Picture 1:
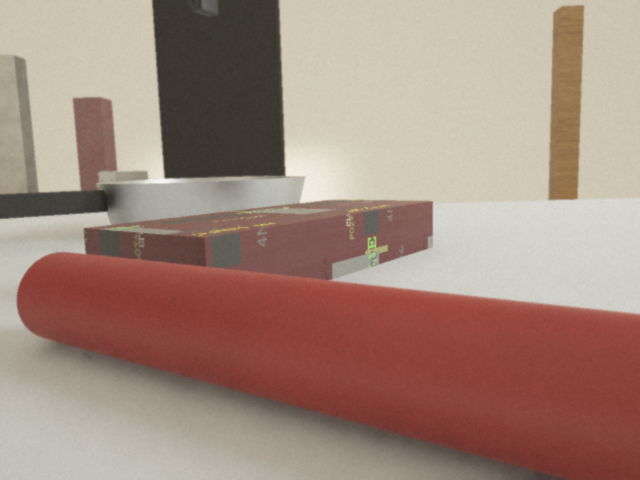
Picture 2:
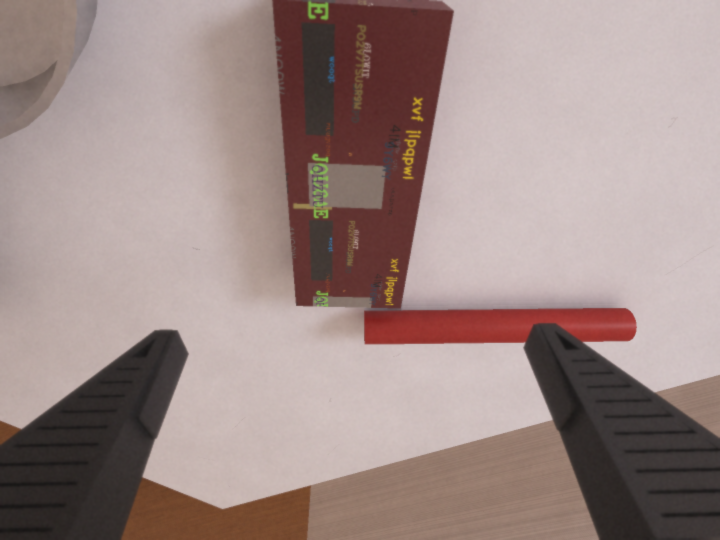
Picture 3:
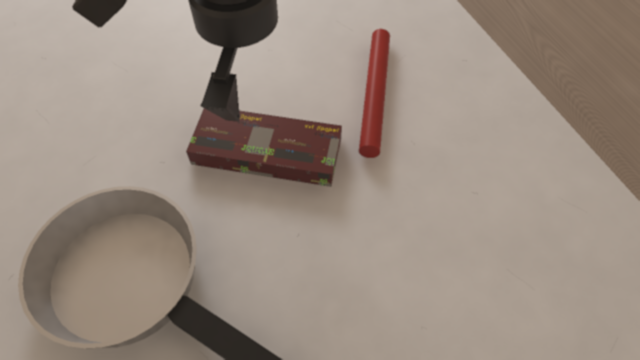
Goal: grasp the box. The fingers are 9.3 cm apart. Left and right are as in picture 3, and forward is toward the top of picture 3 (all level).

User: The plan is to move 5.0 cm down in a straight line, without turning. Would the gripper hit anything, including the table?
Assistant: No
